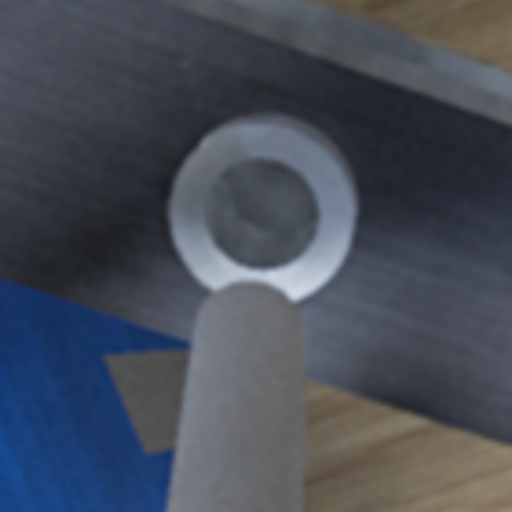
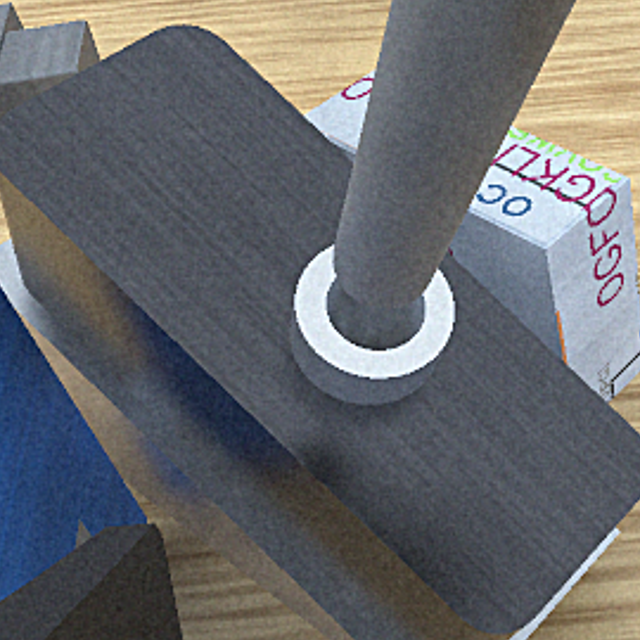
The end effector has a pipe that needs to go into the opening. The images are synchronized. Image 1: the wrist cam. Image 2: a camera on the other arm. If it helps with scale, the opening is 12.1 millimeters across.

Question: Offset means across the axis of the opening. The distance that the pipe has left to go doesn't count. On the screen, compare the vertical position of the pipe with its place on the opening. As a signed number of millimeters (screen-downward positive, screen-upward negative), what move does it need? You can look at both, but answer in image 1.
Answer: -7 mm
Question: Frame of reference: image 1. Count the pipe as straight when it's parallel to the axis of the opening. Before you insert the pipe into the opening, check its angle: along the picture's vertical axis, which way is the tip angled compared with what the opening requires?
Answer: Up
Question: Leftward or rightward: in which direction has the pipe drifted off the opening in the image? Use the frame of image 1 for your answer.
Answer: Rightward
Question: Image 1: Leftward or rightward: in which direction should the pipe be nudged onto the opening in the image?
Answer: Leftward
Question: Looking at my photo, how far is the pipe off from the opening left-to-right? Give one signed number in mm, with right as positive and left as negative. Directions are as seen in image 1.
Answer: +1 mm
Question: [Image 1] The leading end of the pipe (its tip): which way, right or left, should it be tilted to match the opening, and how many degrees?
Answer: Right, 3°
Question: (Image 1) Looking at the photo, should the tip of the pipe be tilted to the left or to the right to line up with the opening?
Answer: To the right.
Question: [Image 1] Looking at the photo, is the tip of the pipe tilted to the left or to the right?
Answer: To the left.
